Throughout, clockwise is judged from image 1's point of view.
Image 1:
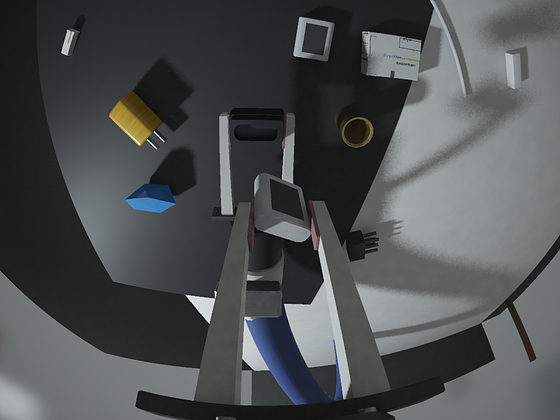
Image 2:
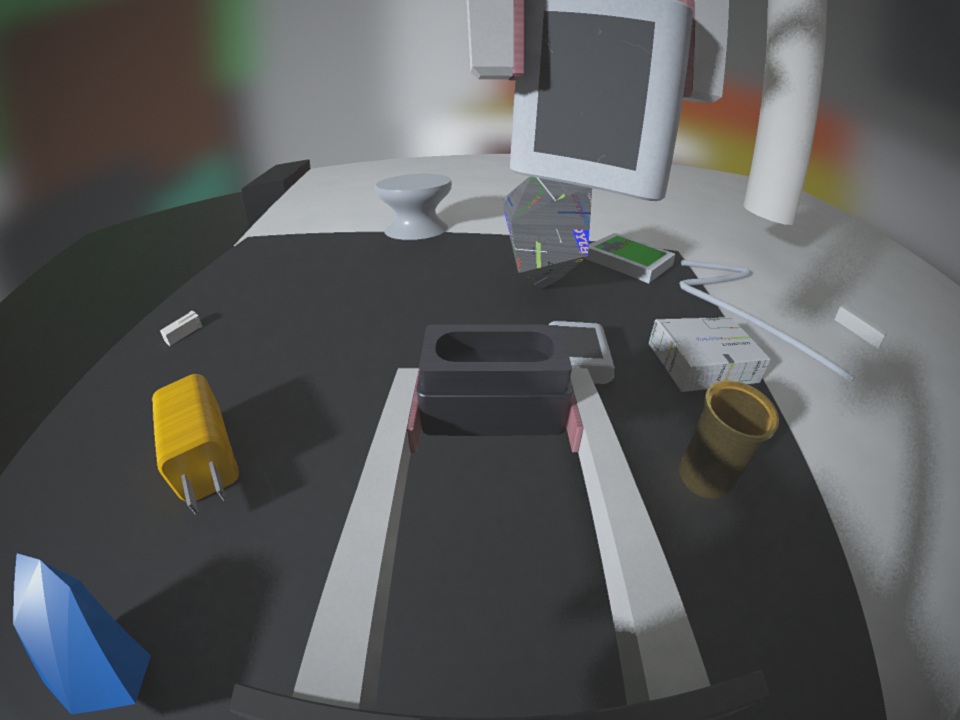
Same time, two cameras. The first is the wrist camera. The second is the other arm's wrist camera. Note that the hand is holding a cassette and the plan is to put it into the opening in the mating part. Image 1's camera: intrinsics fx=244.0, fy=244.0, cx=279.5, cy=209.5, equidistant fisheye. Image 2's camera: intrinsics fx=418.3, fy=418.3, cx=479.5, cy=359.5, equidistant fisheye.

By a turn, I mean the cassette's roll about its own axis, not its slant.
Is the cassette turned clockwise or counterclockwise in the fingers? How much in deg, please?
clockwise, 29°
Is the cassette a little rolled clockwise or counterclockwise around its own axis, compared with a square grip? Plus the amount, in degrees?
clockwise, 29°
